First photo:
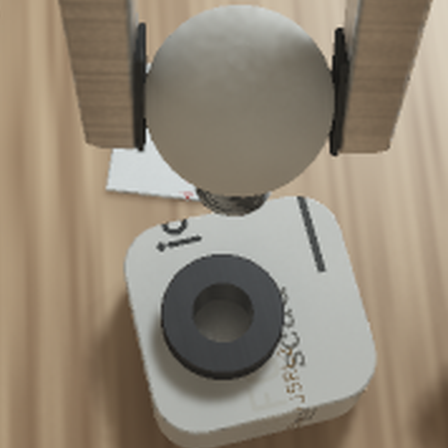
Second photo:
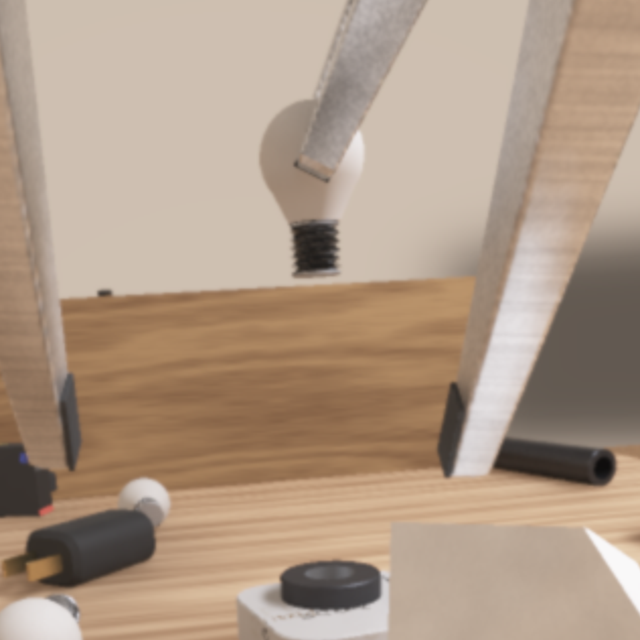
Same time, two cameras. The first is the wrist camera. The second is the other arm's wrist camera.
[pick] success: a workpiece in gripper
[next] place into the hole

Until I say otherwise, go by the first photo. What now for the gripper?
It's lined up and straight, so guide it straight in.
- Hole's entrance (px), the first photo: [222, 312]
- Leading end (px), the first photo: [233, 180]
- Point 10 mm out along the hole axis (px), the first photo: [223, 298]
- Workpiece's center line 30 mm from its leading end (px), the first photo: [240, 88]
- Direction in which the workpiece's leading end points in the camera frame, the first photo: [-0.02, 0.35, 0.94]
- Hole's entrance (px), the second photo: [330, 572]
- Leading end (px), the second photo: [316, 276]
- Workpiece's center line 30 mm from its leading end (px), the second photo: [310, 140]
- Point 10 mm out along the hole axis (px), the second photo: [328, 533]
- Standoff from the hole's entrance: 72.0 mm
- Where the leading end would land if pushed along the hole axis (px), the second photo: [329, 572]
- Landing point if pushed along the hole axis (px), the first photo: [223, 313]
